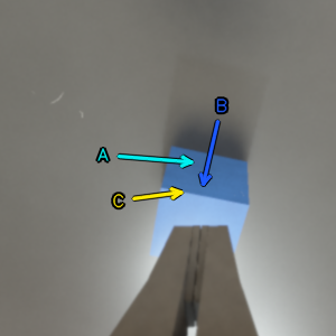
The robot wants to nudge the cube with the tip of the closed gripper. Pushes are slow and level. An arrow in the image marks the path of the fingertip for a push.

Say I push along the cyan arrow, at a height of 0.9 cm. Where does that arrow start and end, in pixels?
From [119, 156] to [191, 162]

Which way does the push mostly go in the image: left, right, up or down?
right

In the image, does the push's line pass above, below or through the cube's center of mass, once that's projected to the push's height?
Above it

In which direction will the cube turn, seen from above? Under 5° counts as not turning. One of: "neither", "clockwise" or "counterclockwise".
clockwise
